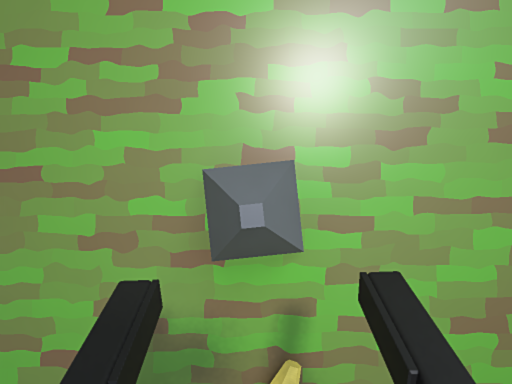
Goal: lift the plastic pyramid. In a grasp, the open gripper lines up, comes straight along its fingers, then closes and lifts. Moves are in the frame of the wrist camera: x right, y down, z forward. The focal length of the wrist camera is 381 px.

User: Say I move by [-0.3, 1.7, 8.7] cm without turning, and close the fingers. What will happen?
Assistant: The fingers miss it, and close on air.

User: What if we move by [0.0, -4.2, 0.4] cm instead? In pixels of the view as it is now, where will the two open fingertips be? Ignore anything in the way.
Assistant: [164, 164] and [355, 158]

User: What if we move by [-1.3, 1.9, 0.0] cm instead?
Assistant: [121, 349] and [318, 342]

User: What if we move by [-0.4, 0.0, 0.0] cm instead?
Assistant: [150, 292] and [347, 285]

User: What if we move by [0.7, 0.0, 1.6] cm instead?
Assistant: [190, 281] and [365, 275]
